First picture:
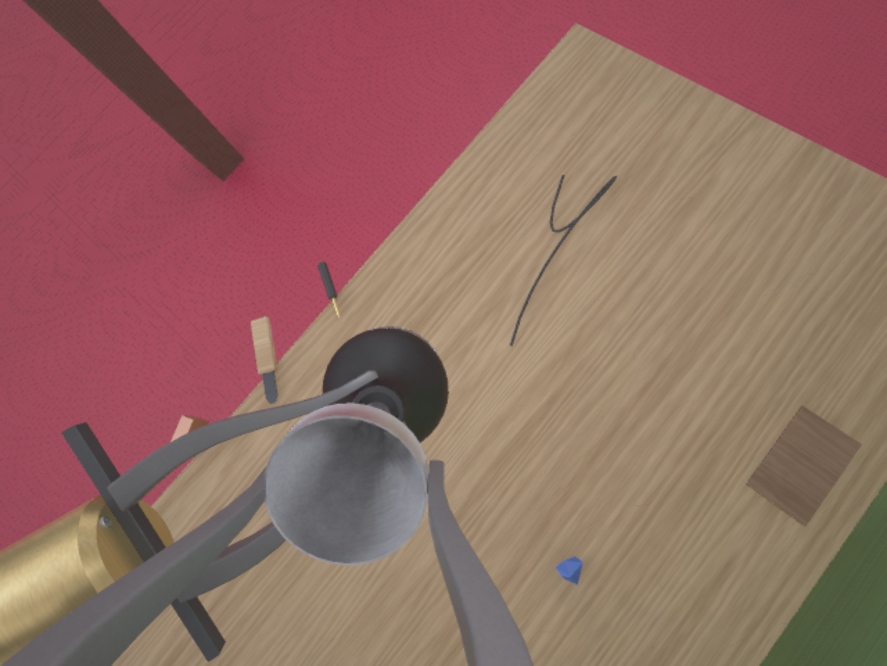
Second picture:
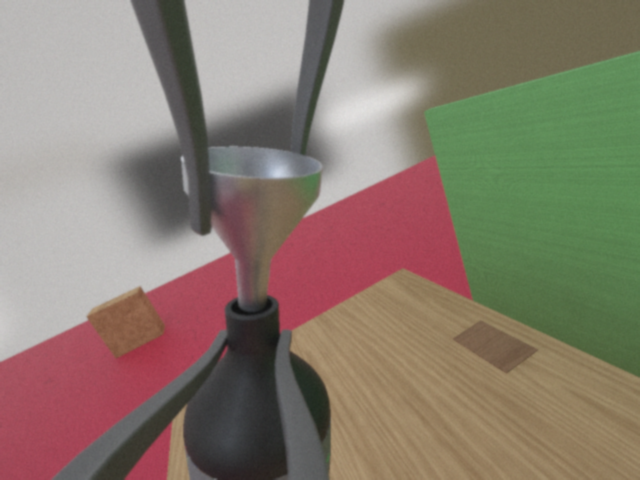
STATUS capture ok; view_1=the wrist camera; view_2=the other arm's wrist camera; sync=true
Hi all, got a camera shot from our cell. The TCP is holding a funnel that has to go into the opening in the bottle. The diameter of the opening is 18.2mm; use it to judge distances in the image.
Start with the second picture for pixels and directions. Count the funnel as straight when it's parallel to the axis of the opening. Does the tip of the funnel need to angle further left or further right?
Further right

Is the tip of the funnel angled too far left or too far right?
Too far left

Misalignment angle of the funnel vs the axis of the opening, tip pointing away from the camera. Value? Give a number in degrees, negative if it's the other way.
9

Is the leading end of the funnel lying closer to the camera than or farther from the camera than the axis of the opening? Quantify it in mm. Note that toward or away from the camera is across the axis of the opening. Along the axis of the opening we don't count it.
0.4 mm closer

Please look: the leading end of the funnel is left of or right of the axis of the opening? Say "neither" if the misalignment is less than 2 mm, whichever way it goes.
neither

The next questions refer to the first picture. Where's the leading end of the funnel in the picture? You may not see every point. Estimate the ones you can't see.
(376, 414)

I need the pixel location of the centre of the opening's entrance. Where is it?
(377, 413)

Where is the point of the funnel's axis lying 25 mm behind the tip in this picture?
(366, 439)

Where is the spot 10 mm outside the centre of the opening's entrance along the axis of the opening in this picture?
(375, 418)

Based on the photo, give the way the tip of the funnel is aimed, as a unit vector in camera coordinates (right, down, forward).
[0.01, -0.20, 0.98]

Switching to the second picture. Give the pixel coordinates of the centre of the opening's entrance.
(251, 305)

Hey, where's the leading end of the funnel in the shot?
(252, 303)

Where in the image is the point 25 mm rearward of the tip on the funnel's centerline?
(253, 252)

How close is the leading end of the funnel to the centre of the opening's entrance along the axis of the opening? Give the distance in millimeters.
1.1 mm

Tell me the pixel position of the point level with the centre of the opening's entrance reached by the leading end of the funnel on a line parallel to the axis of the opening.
(252, 305)

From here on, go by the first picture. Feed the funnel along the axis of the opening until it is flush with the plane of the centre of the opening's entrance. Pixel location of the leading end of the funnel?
(377, 414)
